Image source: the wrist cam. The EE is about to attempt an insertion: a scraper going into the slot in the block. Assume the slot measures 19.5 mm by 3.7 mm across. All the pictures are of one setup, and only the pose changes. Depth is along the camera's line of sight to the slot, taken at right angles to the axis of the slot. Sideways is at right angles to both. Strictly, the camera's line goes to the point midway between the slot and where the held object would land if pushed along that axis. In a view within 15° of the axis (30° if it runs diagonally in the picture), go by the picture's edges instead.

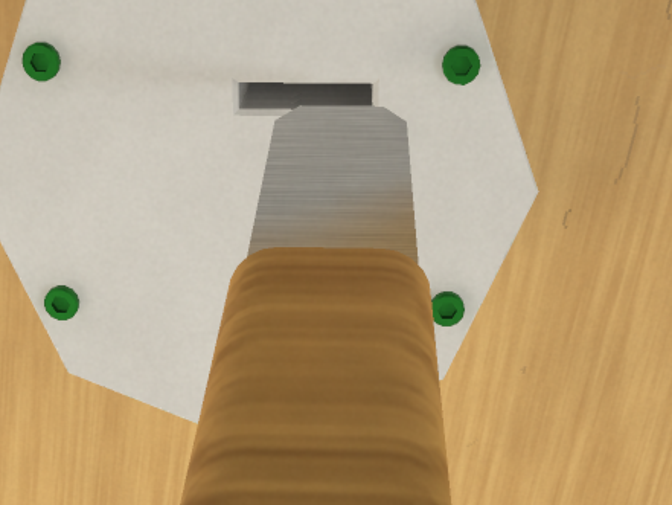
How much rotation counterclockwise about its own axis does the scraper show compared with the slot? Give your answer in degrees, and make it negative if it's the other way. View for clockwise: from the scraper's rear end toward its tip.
0

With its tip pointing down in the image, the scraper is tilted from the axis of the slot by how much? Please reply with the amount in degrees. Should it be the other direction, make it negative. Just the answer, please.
-6

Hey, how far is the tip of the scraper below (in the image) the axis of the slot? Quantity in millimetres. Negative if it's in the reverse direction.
-1

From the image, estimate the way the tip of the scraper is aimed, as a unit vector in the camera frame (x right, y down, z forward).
[0.05, -0.54, 0.84]

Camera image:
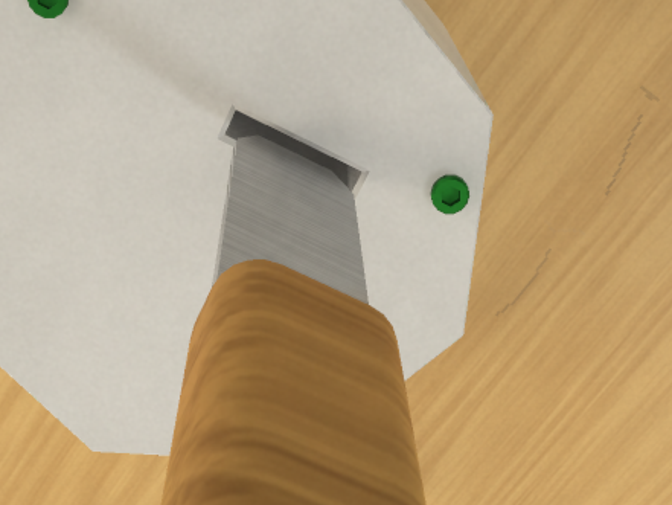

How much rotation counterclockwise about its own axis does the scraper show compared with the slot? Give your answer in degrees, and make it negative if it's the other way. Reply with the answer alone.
0

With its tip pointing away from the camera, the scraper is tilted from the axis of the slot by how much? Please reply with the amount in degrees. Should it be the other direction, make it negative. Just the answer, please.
0

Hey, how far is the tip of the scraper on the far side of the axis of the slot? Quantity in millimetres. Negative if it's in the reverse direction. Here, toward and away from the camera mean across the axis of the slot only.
0

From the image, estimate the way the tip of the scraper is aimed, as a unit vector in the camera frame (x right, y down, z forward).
[0.00, -0.50, 0.87]

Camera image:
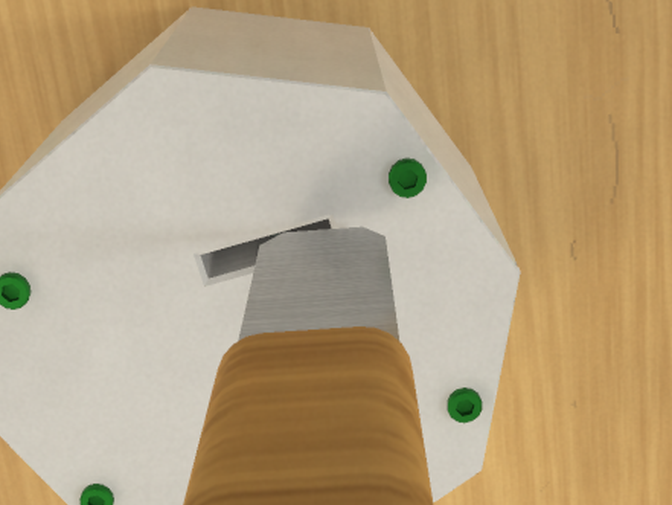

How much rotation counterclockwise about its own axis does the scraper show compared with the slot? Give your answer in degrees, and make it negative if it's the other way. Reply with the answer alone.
-12

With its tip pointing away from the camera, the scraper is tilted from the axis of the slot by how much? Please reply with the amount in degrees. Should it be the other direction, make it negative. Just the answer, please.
2

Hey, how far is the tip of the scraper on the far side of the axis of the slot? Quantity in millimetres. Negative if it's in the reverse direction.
-4

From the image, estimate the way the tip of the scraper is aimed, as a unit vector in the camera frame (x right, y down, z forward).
[0.03, -0.42, 0.91]

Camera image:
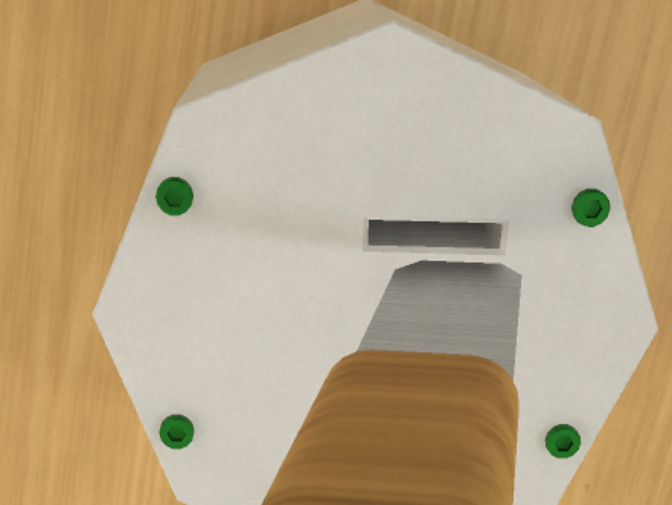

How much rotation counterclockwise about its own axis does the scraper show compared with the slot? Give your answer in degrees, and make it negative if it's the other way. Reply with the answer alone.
2

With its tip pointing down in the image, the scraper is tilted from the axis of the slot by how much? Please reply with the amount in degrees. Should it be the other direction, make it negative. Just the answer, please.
0

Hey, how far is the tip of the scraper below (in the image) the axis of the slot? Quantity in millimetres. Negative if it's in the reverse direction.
3

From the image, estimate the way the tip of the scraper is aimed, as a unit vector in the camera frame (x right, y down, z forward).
[0.18, -0.39, 0.91]

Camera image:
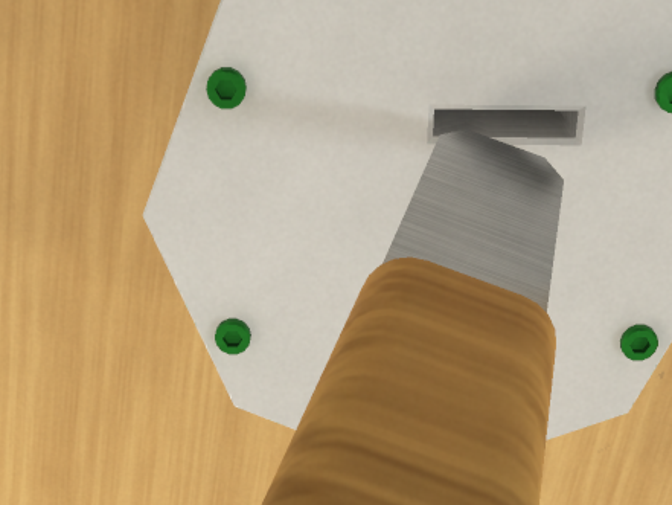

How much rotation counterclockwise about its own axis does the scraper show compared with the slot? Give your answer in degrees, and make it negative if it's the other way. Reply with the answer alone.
-17

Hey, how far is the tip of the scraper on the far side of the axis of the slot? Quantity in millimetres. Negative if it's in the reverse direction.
2

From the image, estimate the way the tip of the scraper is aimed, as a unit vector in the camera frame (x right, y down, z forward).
[0.22, -0.50, 0.84]

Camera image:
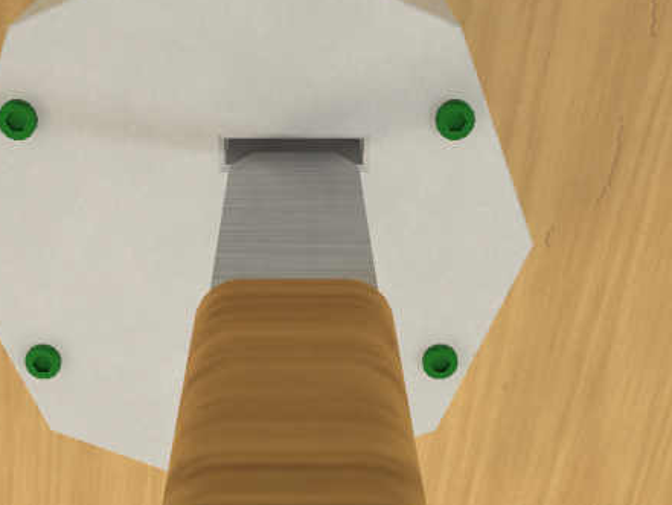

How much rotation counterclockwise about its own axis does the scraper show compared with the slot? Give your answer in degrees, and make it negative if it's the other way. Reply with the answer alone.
0

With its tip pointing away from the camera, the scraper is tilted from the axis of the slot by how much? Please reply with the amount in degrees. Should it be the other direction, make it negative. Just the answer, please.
0

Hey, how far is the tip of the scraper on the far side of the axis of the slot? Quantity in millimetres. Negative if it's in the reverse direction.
0

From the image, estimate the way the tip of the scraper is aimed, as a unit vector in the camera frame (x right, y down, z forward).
[0.00, -0.50, 0.87]

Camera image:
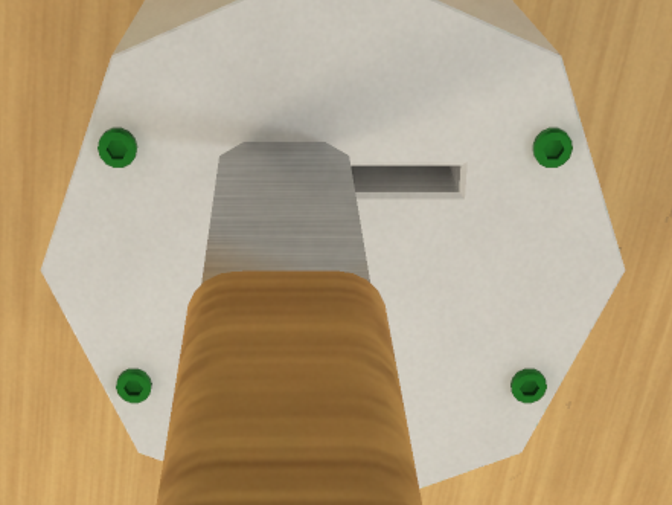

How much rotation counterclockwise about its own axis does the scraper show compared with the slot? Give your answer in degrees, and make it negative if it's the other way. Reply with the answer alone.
0

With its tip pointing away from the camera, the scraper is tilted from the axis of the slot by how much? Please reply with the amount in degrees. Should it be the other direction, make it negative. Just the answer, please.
-1

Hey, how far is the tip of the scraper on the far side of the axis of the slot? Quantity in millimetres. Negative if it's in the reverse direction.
-7

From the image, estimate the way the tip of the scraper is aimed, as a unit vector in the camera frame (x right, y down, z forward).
[-0.01, -0.51, 0.86]

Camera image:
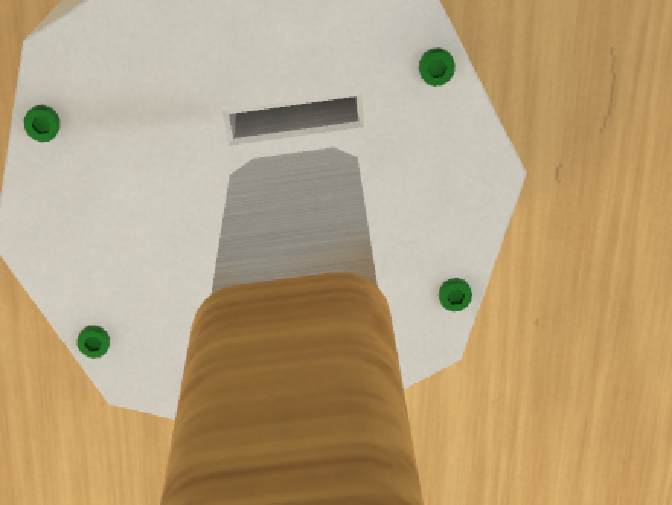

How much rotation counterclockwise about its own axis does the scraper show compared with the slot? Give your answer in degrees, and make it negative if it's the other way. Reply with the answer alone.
0

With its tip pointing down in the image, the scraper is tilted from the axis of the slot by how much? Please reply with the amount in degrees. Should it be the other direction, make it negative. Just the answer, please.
0

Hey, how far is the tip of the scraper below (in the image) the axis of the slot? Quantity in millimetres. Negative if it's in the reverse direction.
0

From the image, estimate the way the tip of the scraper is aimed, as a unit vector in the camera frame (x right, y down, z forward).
[0.00, -0.50, 0.87]
